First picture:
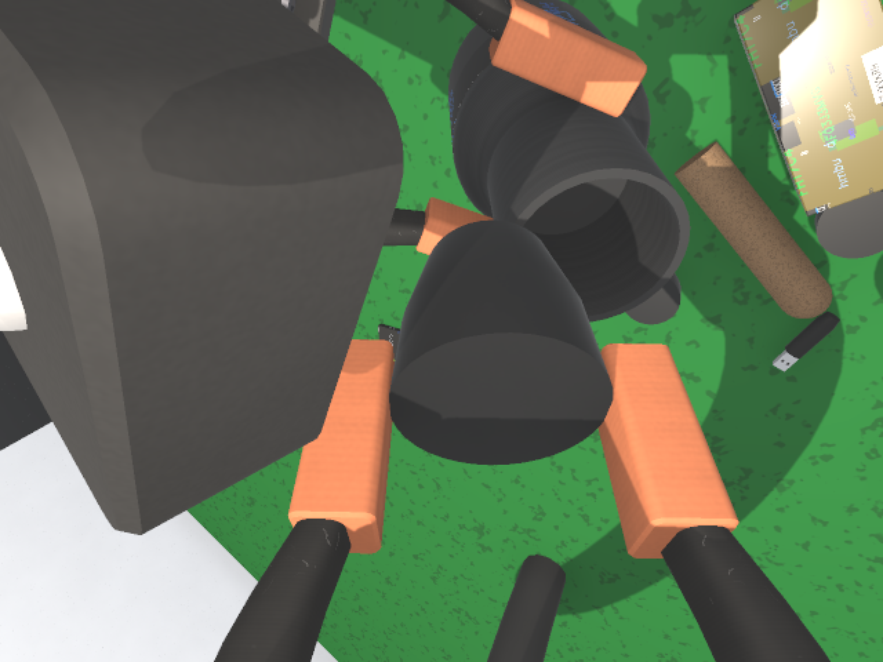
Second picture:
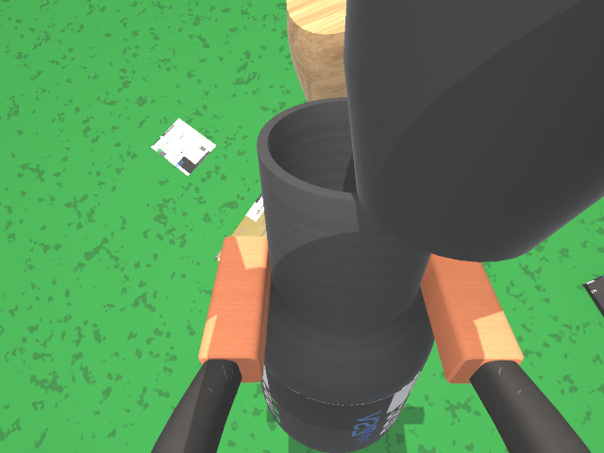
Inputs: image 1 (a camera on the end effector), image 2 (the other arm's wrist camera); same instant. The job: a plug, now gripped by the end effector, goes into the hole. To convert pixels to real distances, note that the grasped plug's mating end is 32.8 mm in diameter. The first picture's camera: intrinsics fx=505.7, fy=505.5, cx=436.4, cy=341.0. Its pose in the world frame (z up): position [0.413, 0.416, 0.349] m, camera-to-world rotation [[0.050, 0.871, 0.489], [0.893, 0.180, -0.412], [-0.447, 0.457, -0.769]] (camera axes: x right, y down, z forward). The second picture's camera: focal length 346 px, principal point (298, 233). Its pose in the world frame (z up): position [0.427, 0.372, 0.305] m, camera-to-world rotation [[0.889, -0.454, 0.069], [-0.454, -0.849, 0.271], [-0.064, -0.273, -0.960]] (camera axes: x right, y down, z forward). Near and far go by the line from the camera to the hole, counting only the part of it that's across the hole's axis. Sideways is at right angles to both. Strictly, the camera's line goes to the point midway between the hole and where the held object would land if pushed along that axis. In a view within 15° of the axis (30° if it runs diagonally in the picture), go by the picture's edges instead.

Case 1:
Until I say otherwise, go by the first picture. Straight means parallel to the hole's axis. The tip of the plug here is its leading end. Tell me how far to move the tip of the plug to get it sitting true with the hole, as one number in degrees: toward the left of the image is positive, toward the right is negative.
2°

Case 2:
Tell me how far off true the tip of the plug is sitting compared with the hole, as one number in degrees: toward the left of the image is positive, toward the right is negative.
-2°

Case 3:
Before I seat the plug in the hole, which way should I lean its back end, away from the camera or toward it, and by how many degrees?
Toward the camera, by 2 degrees.

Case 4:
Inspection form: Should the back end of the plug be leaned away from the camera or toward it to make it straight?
The back end should be leaned 2° toward the camera.
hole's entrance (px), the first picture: (593, 255)
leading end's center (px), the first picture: (487, 272)
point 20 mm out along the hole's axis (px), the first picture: (620, 322)
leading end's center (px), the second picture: (446, 193)
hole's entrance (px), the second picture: (357, 138)
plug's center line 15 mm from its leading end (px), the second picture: (492, 83)
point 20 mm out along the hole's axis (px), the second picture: (372, 10)
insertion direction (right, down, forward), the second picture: [0.02, 0.72, 0.69]
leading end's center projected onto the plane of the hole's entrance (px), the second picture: (443, 204)
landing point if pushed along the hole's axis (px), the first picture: (486, 267)
